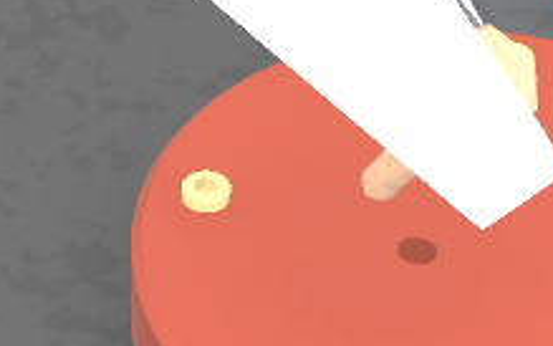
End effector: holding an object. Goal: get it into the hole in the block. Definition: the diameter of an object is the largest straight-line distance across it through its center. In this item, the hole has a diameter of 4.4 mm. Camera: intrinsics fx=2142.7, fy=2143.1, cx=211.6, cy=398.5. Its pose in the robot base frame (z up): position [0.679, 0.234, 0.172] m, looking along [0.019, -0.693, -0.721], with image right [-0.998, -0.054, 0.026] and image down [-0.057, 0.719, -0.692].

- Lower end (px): (369, 192)
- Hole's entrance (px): (417, 250)
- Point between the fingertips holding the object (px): (481, 116)
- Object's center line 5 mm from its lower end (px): (389, 173)
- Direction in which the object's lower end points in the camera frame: [-0.37, 0.33, 0.87]
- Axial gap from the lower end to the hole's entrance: 7.4 mm
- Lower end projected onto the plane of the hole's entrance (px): (364, 243)
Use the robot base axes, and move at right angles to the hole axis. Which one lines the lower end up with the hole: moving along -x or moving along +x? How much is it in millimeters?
-x, 5.9 mm
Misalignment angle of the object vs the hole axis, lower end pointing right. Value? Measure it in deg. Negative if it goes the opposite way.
-23
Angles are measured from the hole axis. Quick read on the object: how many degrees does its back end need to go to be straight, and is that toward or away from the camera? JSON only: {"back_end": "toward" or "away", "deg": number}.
{"back_end": "away", "deg": 20}
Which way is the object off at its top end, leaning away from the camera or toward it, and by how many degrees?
Toward the camera, 20°
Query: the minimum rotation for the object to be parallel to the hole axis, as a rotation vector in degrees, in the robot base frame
[21, 22, 0]
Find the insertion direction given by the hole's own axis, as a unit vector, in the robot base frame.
[0.00, 0.00, -1.00]
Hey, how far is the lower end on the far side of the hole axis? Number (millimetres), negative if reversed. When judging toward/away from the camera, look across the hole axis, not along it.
0.3
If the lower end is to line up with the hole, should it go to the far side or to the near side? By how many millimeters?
Near side, 0.3 mm
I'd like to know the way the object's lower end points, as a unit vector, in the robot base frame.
[0.36, -0.34, -0.87]
